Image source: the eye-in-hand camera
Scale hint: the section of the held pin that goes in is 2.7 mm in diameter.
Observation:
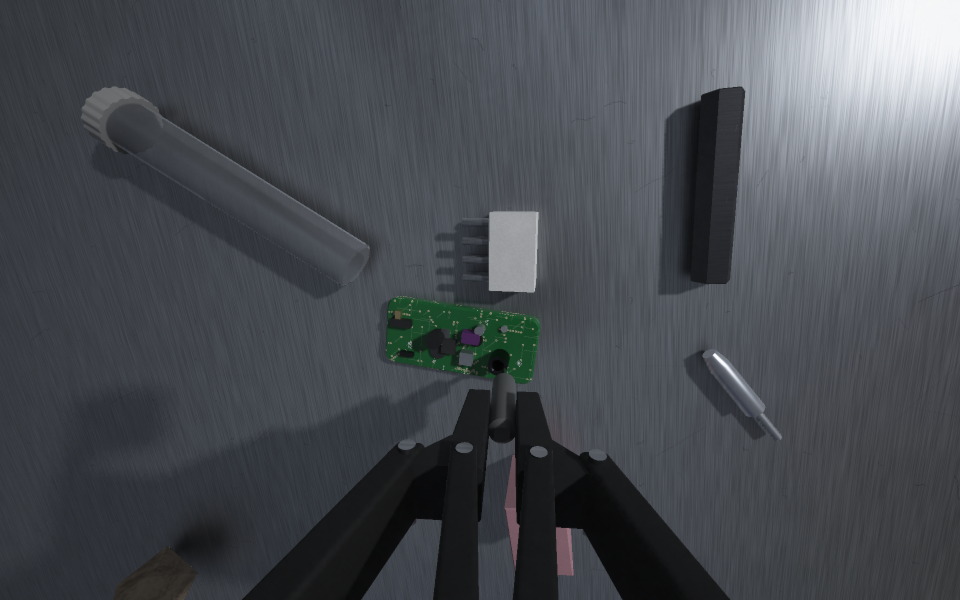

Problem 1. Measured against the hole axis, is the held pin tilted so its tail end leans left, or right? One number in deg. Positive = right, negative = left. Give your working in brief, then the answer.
Leading end at (504,368)
50 mm back along its center line: (502,434)
If it were straight, that would be at (486,433)
The difference has a component of 15.3 px right
At about 3.12 px/mm, that's 15.3 / 3.12 = 4.9 mm
Its tail end leans asin(4.9 / 50) = 6° that way, so its leading end points left
Final answer: 6
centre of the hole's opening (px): (497,366)
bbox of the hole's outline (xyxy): [491, 361, 503, 371]
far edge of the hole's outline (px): (495,371)
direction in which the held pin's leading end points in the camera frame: [0.05, -0.23, 0.97]
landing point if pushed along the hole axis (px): (504,367)
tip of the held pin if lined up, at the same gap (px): (497,367)
